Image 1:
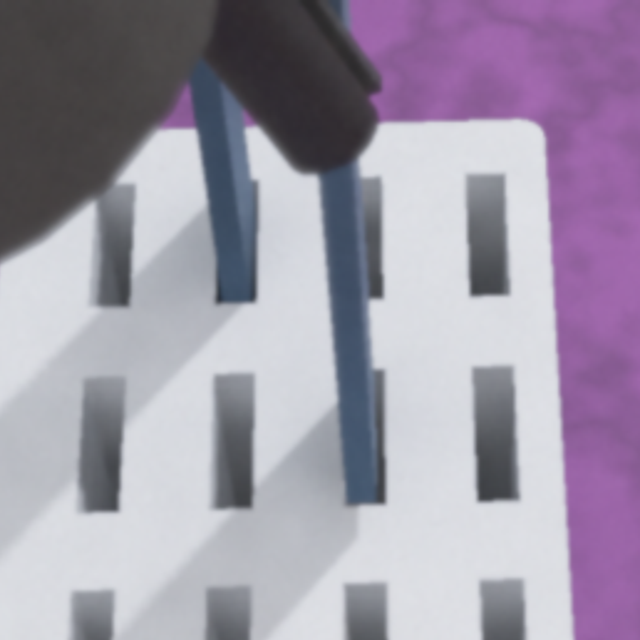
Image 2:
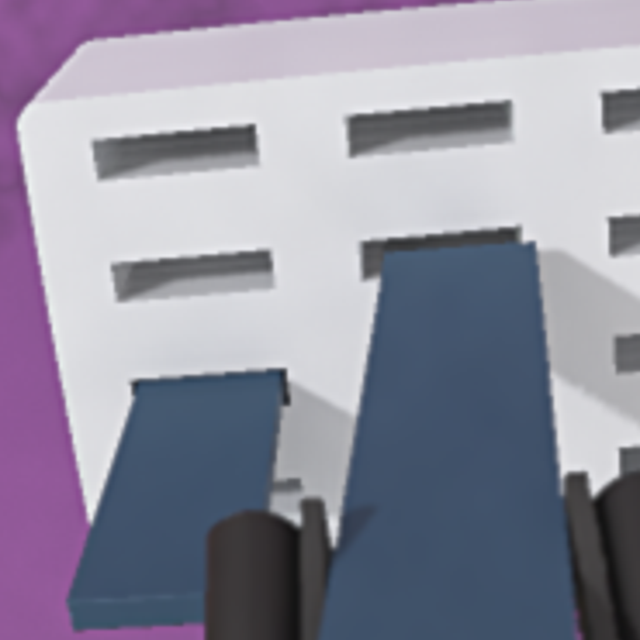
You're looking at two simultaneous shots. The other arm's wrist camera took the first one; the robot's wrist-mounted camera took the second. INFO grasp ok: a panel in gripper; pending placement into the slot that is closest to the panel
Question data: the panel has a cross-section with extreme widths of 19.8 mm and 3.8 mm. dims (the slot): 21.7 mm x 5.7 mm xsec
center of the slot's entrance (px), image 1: (364, 436)
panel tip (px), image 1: (360, 442)
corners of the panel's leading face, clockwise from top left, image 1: (345, 384), (374, 383), (376, 503), (346, 504)
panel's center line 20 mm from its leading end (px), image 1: (352, 338)
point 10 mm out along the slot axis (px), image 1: (360, 390)
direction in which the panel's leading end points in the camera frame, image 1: [0.02, 0.53, 0.84]
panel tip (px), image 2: (461, 260)
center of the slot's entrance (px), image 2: (441, 253)
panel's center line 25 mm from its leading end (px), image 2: (459, 334)
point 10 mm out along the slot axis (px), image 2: (445, 280)
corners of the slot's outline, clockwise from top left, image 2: (357, 241), (521, 225), (524, 266), (361, 281)
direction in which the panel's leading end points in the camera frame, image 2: [0.05, -0.29, 0.96]
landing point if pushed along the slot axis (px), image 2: (460, 254)
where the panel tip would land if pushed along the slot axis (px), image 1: (361, 452)
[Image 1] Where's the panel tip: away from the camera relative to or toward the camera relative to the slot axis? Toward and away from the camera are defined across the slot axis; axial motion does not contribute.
toward
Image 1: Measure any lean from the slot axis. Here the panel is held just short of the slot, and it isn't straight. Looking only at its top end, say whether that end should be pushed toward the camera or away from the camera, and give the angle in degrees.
Toward the camera, 3.9°
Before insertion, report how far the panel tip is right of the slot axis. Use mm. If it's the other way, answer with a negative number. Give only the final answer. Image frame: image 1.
-0.5
